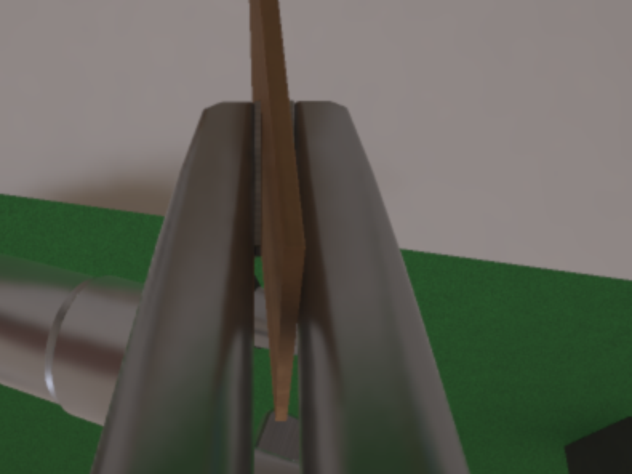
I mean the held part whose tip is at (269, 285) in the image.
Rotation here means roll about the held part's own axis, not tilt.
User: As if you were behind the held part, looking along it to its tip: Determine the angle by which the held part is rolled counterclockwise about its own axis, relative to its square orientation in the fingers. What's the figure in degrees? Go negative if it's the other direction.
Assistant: 5

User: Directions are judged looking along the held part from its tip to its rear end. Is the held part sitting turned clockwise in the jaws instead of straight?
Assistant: yes

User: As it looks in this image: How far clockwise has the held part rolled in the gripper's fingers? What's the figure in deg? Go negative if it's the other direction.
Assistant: -5
